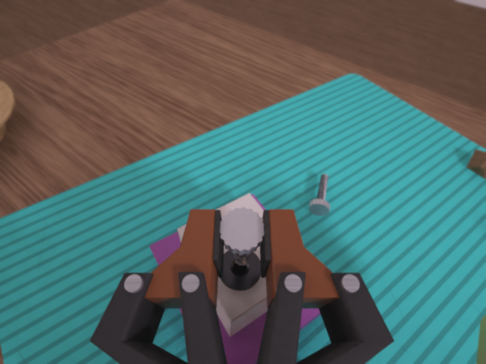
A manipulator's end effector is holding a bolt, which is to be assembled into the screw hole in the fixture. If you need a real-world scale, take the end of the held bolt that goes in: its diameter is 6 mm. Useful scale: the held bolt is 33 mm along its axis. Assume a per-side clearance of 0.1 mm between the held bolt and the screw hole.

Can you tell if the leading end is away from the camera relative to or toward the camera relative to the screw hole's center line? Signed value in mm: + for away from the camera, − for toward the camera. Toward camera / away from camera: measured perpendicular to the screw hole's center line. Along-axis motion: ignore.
0.7
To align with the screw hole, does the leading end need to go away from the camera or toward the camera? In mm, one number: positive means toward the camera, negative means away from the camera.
0.7
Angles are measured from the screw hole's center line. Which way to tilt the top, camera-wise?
Away from the camera.
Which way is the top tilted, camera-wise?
Toward the camera.
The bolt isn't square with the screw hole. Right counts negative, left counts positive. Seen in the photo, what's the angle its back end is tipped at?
1.7°
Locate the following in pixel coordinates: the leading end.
(242, 258)
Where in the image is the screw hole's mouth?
(240, 267)
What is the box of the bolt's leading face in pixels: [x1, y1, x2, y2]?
[235, 251, 249, 265]
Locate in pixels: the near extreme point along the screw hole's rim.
(239, 274)
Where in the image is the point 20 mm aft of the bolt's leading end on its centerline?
(242, 242)
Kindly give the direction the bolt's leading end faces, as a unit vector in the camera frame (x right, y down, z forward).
[0.00, 0.50, 0.86]
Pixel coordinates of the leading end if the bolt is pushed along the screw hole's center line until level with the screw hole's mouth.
(241, 265)
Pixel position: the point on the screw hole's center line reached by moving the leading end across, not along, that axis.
(240, 259)
